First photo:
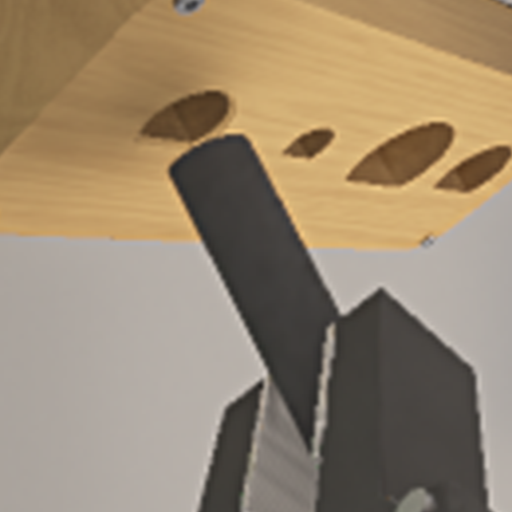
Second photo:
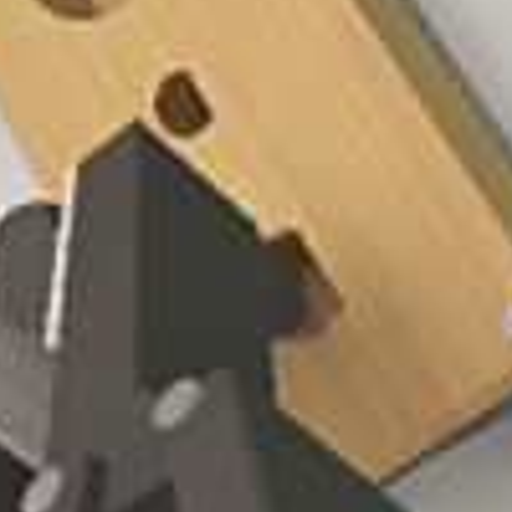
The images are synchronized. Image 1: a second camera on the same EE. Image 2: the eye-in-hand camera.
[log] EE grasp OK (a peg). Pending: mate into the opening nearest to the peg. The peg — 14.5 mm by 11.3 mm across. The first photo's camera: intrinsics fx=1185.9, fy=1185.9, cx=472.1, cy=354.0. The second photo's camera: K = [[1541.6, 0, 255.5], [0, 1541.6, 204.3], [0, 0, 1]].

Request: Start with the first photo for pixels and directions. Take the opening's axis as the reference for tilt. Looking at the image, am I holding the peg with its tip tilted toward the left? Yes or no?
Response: No

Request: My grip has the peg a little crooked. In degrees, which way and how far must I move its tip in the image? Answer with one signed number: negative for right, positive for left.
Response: 1.8°

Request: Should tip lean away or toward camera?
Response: away
